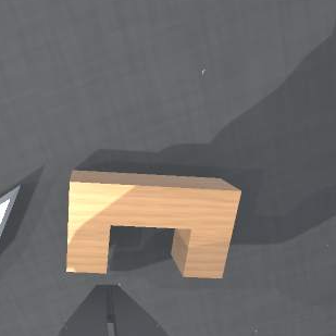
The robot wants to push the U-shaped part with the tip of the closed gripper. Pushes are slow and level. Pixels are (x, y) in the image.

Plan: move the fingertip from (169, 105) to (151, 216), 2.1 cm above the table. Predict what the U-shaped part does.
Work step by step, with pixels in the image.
In the image, it goes mostly down.
The center of mass is at (146, 216). Projected to the push's height, it's at (149, 221).
The push's line passes through the center of mass.
Pushing down, through the center of mass, slides it with almost no turn.
Answer: It slides along with almost no turn.
